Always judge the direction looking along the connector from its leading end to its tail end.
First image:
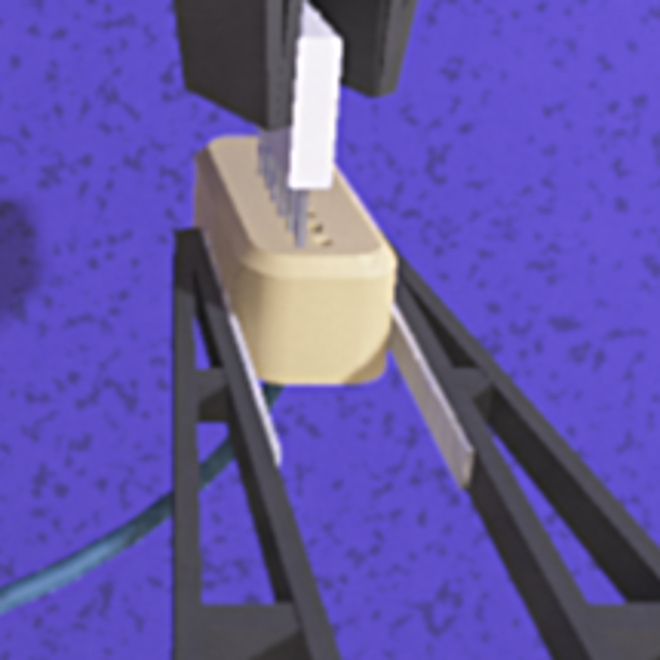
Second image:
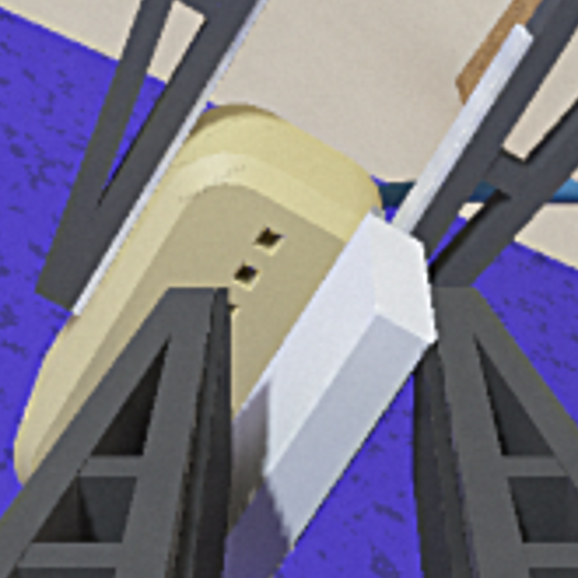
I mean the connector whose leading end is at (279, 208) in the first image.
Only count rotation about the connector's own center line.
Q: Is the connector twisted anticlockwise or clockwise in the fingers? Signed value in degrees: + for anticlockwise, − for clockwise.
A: 31

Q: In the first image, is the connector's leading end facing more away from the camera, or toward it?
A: away
